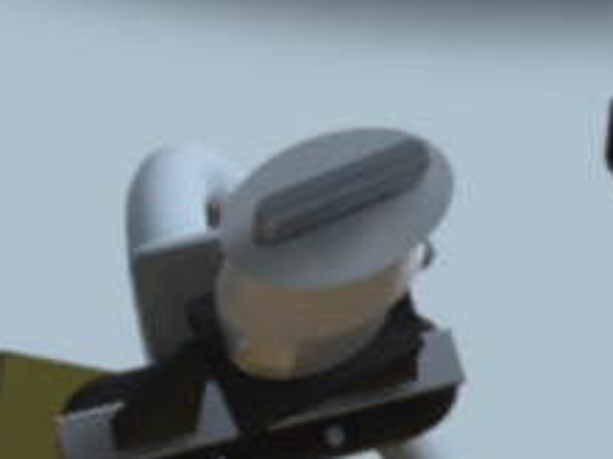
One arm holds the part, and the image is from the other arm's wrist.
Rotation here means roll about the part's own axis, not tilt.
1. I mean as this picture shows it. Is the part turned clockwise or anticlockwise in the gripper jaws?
anticlockwise
